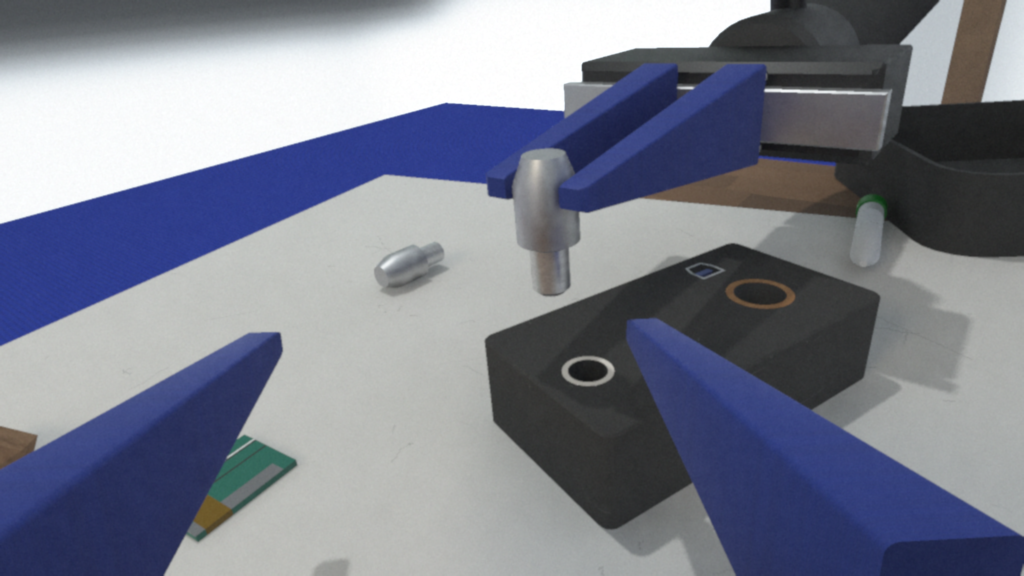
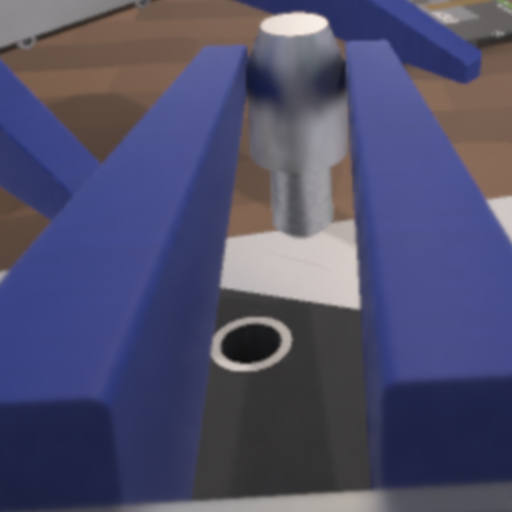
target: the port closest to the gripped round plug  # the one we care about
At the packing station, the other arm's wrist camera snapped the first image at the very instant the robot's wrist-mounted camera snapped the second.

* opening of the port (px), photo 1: x=587, y=370
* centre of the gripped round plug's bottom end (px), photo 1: x=551, y=290
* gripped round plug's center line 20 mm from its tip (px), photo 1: x=547, y=216
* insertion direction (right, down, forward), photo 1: [0.07, 0.89, 0.44]
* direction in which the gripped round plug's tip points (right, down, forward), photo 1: [0.08, 0.90, 0.44]
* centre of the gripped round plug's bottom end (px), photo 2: x=303, y=227
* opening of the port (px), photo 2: x=251, y=343
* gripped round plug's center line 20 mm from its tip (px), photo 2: x=298, y=114
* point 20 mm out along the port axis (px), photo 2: x=242, y=239
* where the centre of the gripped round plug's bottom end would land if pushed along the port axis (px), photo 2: x=309, y=336
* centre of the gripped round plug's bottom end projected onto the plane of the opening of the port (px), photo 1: x=555, y=361
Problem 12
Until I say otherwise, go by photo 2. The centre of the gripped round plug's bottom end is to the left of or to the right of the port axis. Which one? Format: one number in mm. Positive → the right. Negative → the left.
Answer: 9.8
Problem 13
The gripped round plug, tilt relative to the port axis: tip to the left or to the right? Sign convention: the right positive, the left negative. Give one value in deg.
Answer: -1
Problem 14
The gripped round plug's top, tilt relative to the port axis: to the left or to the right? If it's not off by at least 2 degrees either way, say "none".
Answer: none
